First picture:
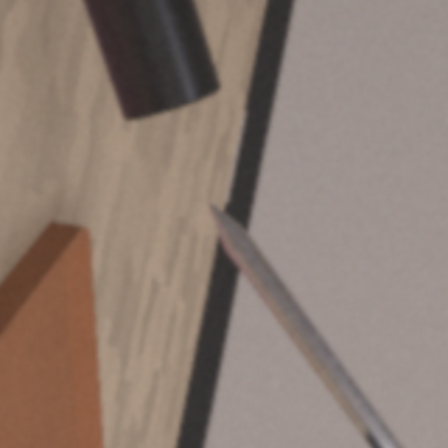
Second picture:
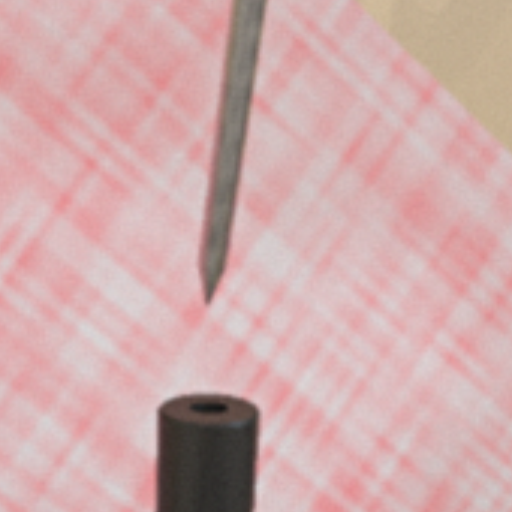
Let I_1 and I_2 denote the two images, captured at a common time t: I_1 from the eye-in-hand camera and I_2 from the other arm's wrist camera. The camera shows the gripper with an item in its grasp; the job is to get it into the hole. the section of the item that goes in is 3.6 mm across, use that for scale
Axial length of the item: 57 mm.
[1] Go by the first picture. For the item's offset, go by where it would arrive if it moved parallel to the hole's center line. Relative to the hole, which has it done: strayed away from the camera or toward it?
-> away

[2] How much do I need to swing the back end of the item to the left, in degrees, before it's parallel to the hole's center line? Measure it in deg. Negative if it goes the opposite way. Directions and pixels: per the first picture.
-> 19

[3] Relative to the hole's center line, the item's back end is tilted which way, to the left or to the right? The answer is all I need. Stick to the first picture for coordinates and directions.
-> Right

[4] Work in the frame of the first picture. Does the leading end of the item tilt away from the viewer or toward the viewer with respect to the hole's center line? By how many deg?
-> 3 degrees away
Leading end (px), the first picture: (210, 204)
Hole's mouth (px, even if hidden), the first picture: (173, 105)
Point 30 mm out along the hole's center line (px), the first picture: (249, 339)
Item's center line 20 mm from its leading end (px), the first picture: (304, 333)
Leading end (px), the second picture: (207, 304)
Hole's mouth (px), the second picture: (209, 407)
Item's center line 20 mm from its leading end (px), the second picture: (230, 138)
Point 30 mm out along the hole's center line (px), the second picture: (221, 142)
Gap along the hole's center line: 12 mm
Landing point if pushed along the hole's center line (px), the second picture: (202, 409)
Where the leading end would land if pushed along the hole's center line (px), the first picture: (177, 103)

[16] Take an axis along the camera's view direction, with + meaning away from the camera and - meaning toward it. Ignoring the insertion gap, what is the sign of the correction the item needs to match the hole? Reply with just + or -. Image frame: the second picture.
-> +
